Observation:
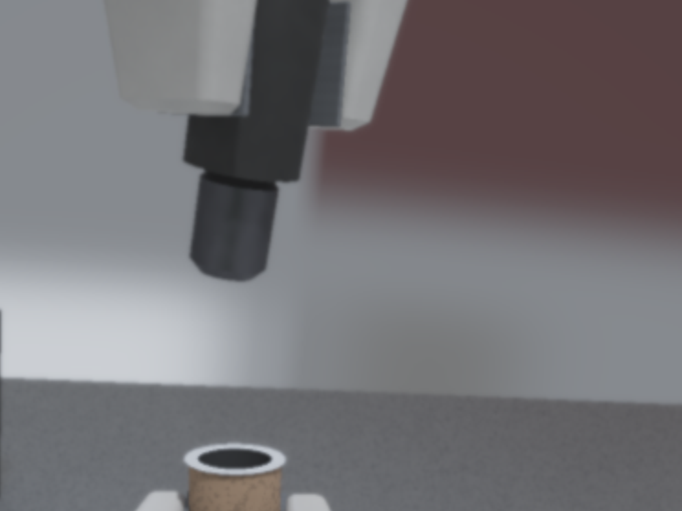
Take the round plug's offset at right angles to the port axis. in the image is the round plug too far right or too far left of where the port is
too far left
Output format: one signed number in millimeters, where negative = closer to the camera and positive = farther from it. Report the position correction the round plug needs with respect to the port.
4
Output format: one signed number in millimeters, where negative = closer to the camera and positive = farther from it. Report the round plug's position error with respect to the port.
-4
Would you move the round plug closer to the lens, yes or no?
No
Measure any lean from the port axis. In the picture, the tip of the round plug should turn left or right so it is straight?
right
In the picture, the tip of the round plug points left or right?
left
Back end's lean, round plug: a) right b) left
a
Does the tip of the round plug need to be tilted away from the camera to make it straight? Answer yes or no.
no
